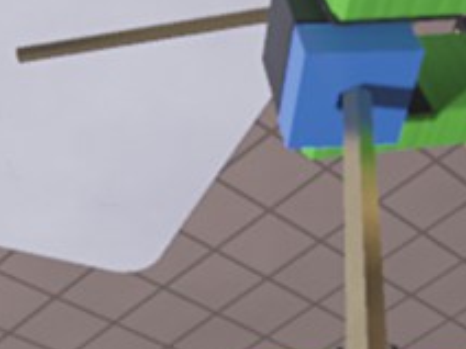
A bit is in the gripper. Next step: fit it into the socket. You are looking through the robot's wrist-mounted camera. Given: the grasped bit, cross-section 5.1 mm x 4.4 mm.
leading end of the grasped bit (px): (357, 98)
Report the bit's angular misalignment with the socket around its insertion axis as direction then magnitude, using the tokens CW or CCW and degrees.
CCW 11
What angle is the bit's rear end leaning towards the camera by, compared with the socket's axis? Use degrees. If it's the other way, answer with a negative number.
+15
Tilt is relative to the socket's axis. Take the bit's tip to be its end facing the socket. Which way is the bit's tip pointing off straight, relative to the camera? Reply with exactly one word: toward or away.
away
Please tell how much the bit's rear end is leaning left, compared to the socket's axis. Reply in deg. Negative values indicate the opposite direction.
+10
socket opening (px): (353, 101)
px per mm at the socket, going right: 6.4
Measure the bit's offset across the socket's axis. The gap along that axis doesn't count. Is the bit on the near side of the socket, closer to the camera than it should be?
Yes
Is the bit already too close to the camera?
Yes
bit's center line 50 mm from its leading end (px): (366, 341)
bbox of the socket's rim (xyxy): [337, 88, 370, 114]
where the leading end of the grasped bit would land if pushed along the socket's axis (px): (355, 93)
